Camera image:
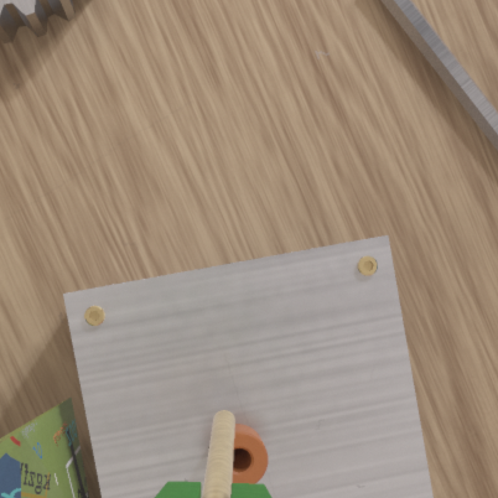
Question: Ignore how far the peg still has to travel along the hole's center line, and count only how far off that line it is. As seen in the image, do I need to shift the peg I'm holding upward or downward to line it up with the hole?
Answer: downward
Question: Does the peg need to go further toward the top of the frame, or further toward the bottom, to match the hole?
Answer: Further toward the bottom
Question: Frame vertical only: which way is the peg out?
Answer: Toward the top
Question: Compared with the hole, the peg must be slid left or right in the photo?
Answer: Right
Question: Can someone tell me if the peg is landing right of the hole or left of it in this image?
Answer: It's landing left of it.
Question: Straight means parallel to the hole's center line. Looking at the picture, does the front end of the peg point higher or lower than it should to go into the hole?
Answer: higher
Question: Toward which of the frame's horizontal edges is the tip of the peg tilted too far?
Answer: Toward the top edge
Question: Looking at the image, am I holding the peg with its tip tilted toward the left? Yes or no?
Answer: No
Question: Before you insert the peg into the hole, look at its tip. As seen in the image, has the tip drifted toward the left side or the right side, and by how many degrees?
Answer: The right side, 5 degrees
